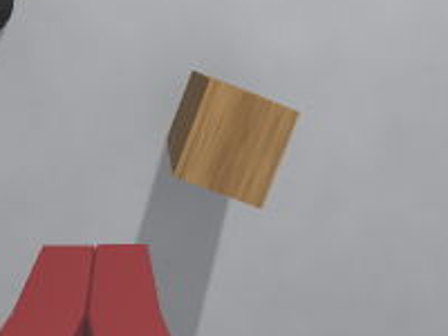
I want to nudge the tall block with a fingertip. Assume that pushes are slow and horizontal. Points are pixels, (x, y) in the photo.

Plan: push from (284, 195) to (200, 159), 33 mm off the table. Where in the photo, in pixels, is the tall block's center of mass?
(221, 127)

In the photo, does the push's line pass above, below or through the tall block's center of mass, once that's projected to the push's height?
Below it

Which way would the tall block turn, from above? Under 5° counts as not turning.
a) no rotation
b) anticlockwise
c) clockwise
c
